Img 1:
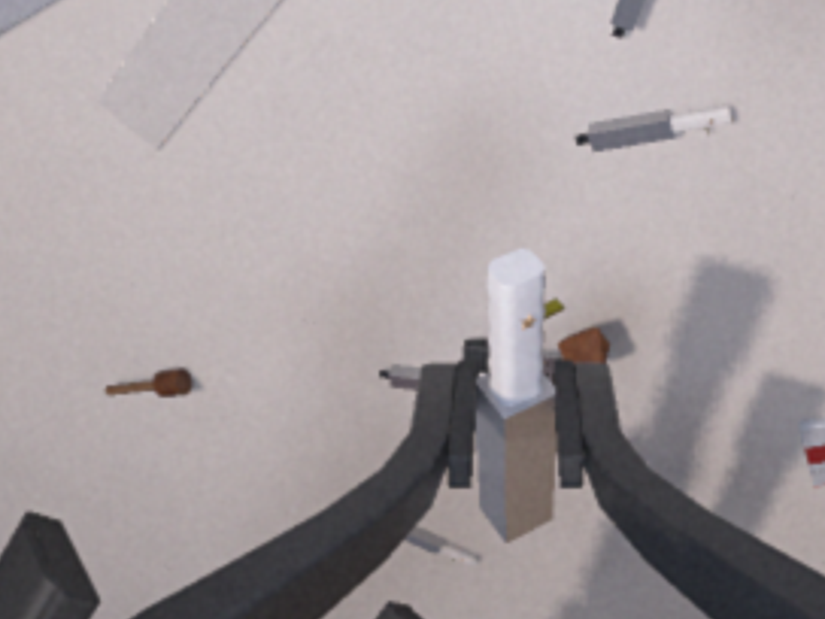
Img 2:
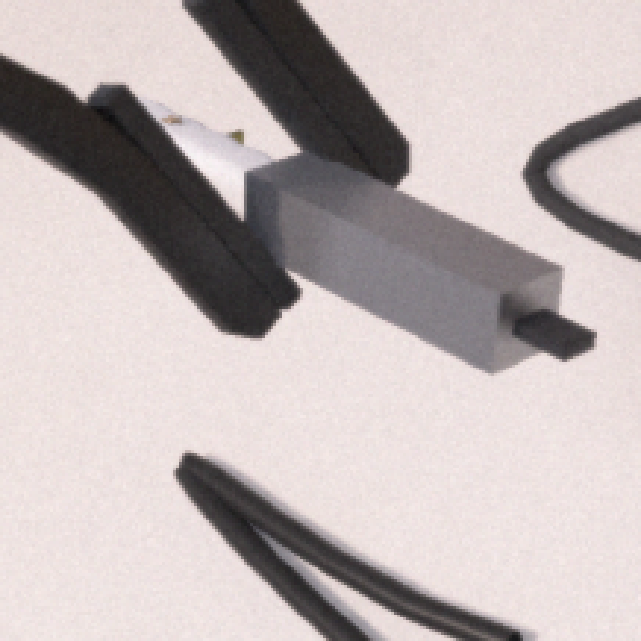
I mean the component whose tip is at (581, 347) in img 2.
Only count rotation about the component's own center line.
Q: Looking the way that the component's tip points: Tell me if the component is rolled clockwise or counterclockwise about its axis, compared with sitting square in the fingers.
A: Counterclockwise
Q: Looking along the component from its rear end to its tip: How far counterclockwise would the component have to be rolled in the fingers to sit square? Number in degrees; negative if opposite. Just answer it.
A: -31.9
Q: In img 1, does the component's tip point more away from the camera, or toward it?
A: Away
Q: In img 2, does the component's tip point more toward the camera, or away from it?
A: Toward
